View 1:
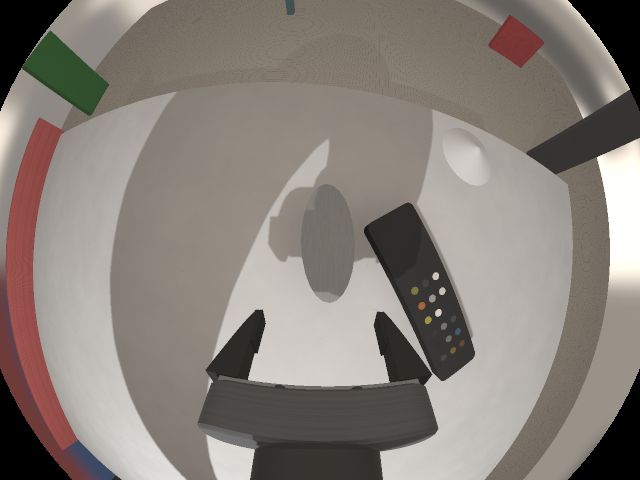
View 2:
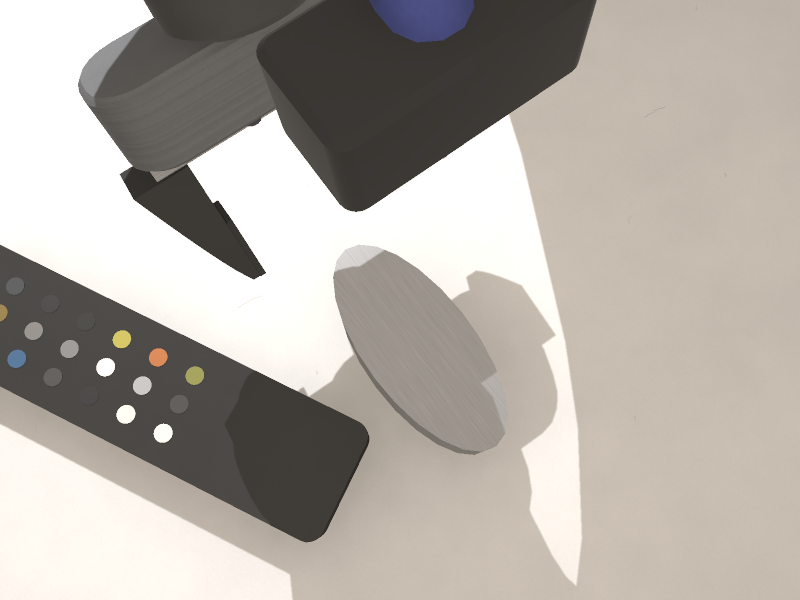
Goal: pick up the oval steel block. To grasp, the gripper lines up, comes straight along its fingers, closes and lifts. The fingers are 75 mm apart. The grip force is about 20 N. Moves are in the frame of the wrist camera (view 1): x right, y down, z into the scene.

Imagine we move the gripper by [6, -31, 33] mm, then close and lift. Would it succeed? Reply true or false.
true

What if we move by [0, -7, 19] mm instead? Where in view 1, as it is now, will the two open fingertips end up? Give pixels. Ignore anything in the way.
[270, 299] and [369, 301]

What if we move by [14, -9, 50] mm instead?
[293, 288] and [377, 288]

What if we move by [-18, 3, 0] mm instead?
[240, 318] and [349, 323]

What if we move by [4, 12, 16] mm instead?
[275, 323] and [373, 324]

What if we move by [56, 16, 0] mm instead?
[347, 338] and [442, 330]

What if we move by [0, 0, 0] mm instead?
[264, 316] and [374, 318]
